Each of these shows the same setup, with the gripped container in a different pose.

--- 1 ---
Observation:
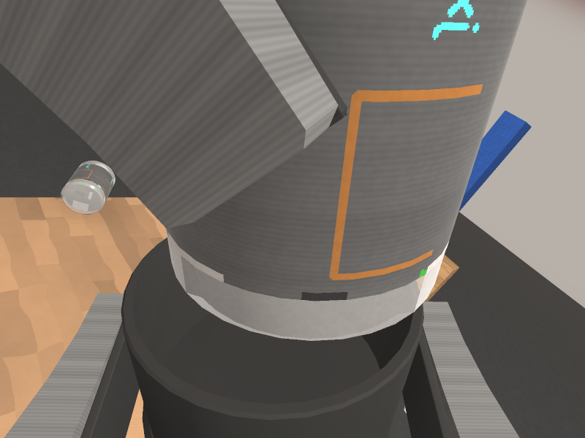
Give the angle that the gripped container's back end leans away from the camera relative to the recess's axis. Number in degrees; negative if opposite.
0.1
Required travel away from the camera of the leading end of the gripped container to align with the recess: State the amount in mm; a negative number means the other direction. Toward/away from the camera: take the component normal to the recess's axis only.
1.2

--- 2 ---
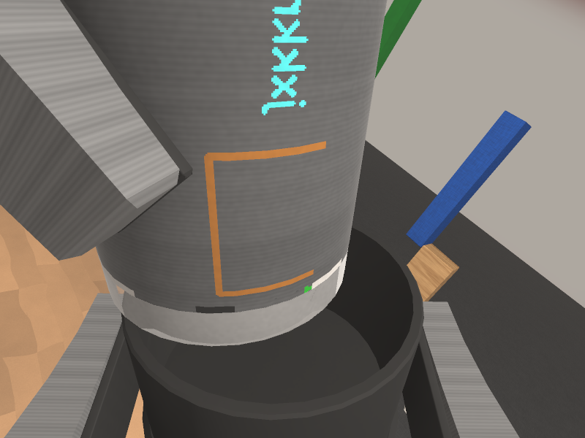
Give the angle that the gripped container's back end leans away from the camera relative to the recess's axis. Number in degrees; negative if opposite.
0.0
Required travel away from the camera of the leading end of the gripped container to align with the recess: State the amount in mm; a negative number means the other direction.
-4.2

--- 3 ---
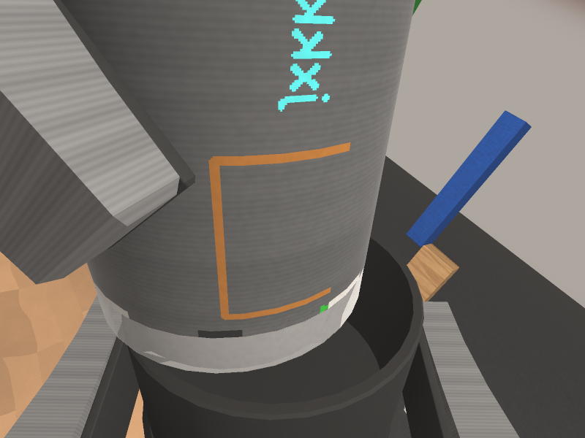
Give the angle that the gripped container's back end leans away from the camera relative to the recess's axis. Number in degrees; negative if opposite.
0.0
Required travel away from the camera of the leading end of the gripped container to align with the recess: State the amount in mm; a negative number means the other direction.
1.4

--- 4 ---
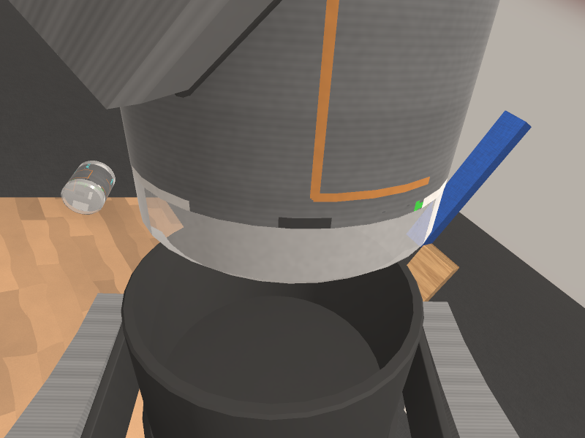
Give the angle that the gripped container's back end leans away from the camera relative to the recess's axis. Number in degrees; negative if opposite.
0.8
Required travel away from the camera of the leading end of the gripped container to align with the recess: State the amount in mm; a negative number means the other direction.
1.8

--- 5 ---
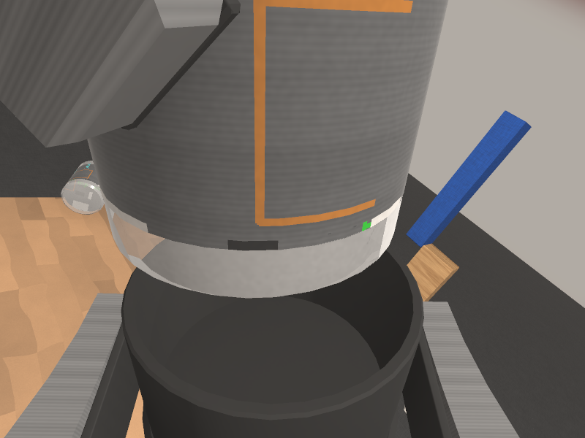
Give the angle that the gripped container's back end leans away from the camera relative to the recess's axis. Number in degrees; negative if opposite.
0.0
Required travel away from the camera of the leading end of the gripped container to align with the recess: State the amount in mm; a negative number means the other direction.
0.7

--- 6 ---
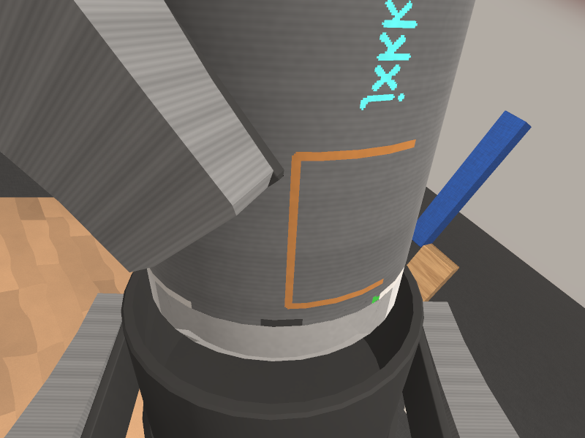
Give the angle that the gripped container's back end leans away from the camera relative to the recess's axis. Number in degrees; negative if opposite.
0.0
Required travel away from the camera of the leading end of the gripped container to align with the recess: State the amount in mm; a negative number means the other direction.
0.0

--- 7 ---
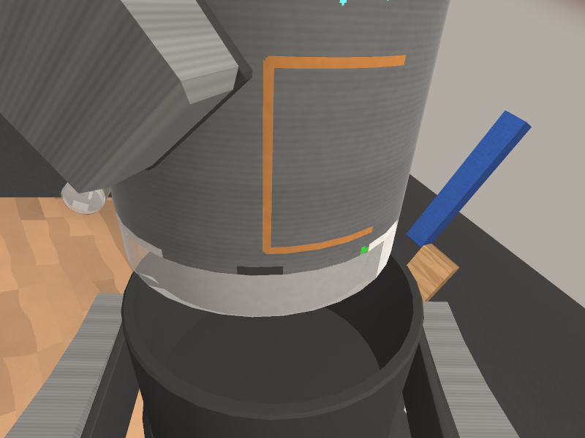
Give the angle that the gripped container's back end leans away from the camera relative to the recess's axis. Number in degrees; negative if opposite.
0.0
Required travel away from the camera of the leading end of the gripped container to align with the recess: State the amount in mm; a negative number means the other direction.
-0.3

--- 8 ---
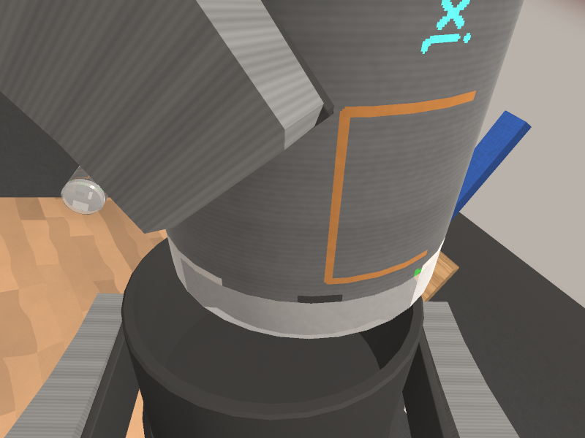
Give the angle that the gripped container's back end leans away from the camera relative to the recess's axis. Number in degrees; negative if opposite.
-4.1
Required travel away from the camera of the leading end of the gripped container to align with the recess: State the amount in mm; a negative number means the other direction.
0.0
